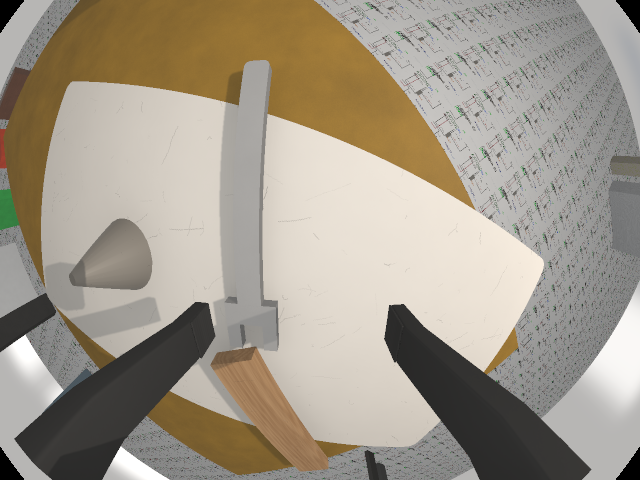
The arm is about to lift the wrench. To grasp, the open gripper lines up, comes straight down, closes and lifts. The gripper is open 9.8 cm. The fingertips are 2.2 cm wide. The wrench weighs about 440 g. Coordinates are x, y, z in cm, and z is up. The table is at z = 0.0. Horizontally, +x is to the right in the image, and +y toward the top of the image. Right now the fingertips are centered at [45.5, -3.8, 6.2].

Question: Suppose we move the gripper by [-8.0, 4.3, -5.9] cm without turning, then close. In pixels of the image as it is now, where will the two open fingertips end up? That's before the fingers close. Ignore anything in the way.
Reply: [152, 229] and [258, 227]

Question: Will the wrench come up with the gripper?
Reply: No
